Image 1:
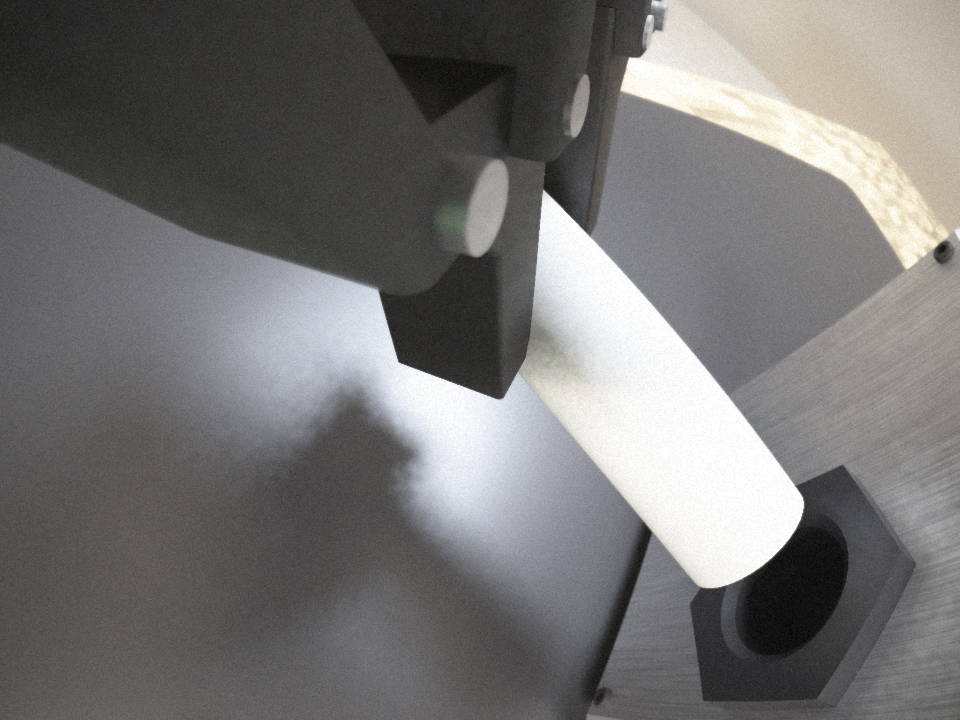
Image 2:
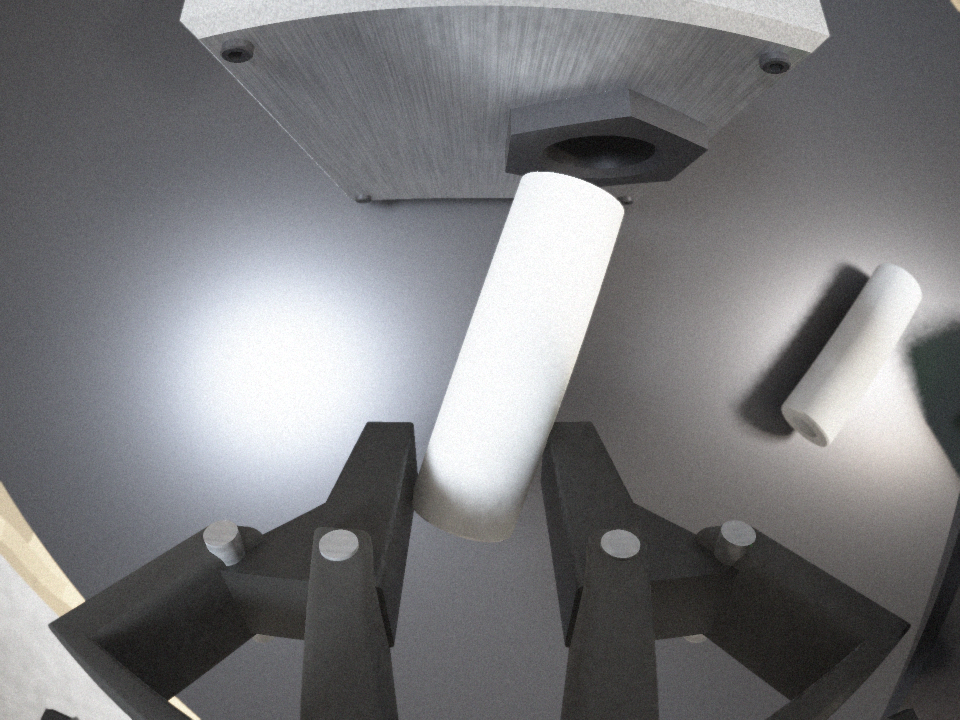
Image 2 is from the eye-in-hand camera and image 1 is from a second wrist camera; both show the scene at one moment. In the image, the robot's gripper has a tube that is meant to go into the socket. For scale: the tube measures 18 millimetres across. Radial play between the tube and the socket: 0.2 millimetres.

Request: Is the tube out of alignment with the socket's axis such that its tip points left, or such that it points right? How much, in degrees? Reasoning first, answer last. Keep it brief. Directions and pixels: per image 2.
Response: Tip at (572, 197)
50 mm back along its center line: (473, 482)
If it were straight, that would be at (570, 495)
The difference has a component of 94.4 px left
At about 5.96 px/mm, that's 94.4 / 5.96 = 15.8 mm
Its back end leans asin(15.8 / 50) = 18° that way, so its tip points right
Final answer: right, 18°

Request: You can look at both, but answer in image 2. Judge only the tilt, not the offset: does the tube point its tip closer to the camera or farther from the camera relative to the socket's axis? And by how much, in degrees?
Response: farther, 5°

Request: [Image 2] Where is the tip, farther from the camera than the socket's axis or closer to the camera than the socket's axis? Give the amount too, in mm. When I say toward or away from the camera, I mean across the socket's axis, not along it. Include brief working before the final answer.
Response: Image 2: tip at (572, 197), socket at (601, 159)
Image 1: tip at (746, 536), socket at (780, 585)
Let g be the gap along the axis, d the offset away from image 2's camera, and s the offset to the right in image 2
s ≈ -5.1 mm
In image 2 it looks 6.3 mm out along the axis: 0.94 g + 0.34 d + 0.01 s = 6.3
In image 1 it looks -3.0 mm across the axis (down is positive): 0.72 d + 0.7 s = -3.0
Solving: g = 6.5 mm, d = 0.8 mm
Final answer: farther, 0.8 mm

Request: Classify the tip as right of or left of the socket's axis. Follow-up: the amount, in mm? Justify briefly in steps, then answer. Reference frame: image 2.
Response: Tip at (572, 197), socket at (601, 159)
Gap along the axis ≈ 6.4 mm
Pushed straight in, it lands at (570, 161)
Its miss has a component of 30.5 px left
Scale that way ≈ 5.93 px/mm
Offset = 30.5 / 5.93 = 5.1 mm
Final answer: left, 5.1 mm
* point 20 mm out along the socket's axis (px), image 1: (675, 518)
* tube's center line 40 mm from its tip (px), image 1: (551, 301)
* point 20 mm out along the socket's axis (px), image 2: (605, 276)
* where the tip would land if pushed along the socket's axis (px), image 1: (775, 556)

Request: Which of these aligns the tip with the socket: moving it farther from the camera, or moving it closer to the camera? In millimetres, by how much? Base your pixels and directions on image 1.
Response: closer, 4.3 mm
